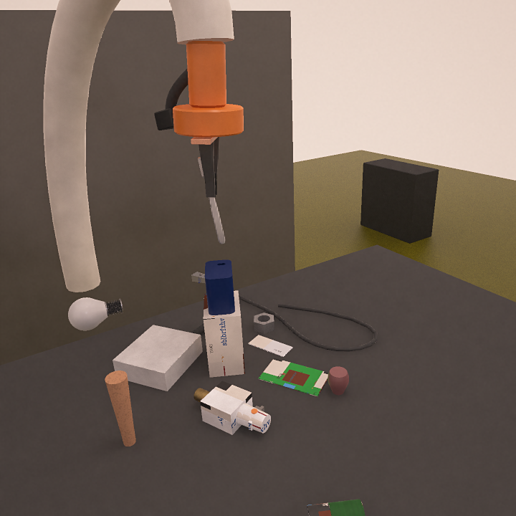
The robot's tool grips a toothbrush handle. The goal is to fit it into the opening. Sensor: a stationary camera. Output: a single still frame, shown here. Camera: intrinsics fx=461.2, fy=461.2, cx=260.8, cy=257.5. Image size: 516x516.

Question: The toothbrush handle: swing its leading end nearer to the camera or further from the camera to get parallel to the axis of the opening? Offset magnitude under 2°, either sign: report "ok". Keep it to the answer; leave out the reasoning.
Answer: further
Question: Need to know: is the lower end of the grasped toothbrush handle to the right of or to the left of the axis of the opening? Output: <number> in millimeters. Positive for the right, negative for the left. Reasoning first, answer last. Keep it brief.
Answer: Leading end at (222, 243), opening at (221, 264)
Gap along the axis ≈ 29.8 mm
Pushed straight in, it lands at (224, 263)
Its miss has a component of 3.1 px to the right
Scale that way ≈ 0.74 px/mm
Offset = 3.1 / 0.74 = 4.2 mm
Answer: +4.2
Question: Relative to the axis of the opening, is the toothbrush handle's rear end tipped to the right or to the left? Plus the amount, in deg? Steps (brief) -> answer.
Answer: Leading end at (222, 243)
50 mm back along its center line: (213, 207)
If it were straight, that would be at (219, 207)
The difference has a component of 5.7 px to the left
At about 0.78 px/mm, that's 5.7 / 0.78 = 7.3 mm
Its rear end leans asin(7.3 / 50) = 8° that way, so its leading end points to the right
Answer: 8° left
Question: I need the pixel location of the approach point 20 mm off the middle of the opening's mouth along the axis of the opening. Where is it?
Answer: (220, 250)
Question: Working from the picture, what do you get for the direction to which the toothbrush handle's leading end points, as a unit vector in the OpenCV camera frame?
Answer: [0.20, 0.94, 0.28]
